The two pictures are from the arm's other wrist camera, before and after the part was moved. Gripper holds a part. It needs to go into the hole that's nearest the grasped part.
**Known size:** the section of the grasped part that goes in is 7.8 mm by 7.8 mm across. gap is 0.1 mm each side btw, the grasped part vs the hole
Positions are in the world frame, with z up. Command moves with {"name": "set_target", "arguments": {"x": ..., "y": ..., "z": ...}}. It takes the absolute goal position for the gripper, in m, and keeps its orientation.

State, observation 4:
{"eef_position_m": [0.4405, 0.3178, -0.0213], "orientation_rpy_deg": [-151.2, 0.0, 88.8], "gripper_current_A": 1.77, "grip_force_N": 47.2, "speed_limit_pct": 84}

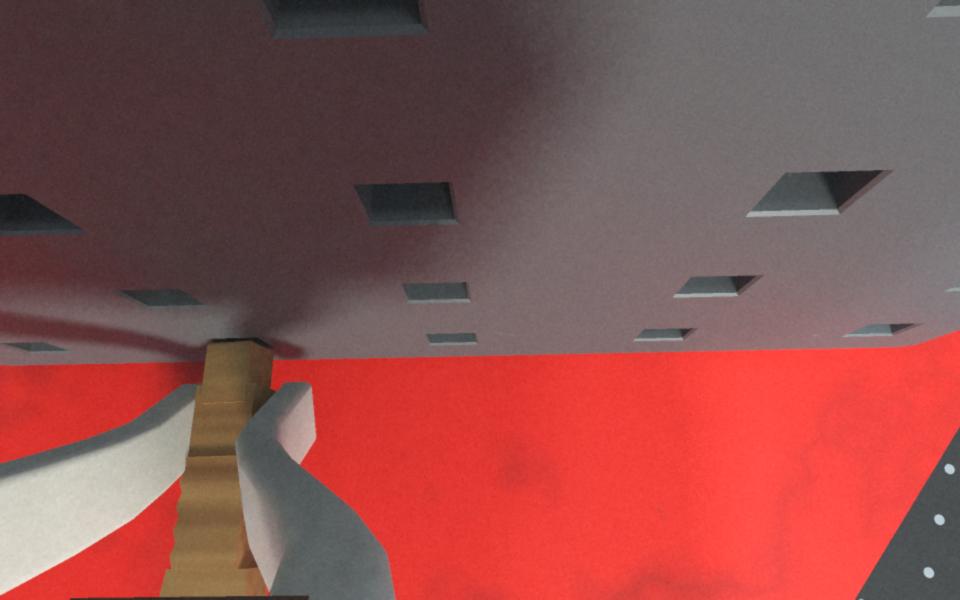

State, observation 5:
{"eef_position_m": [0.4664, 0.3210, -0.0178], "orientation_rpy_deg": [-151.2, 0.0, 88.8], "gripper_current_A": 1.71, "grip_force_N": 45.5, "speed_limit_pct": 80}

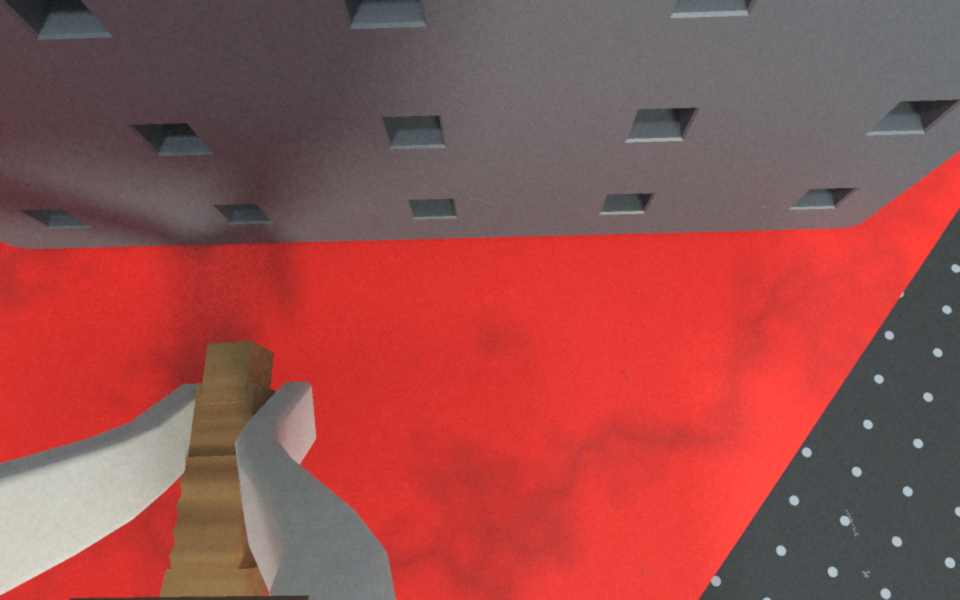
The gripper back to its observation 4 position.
{"name": "set_target", "arguments": {"x": 0.4405, "y": 0.3178, "z": -0.0213}}
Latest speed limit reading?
80%
